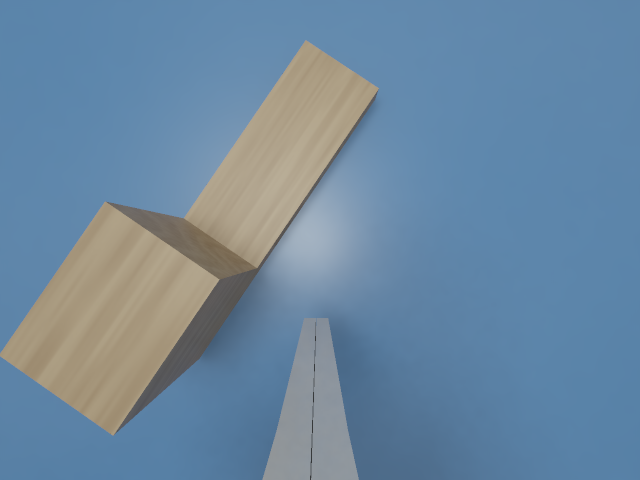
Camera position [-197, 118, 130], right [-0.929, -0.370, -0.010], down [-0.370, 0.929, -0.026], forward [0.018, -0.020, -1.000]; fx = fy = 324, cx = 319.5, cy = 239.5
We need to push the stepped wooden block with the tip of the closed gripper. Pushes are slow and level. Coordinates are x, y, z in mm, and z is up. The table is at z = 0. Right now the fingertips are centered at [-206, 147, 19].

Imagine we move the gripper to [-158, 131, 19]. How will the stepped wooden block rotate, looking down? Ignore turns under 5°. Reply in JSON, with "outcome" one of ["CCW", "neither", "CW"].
{"outcome": "CCW"}

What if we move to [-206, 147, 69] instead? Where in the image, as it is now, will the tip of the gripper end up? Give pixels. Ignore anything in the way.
[310, 410]

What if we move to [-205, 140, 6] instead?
[321, 308]

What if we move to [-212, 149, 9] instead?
[330, 341]

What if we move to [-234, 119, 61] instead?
[487, 317]

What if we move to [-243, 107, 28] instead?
[473, 267]
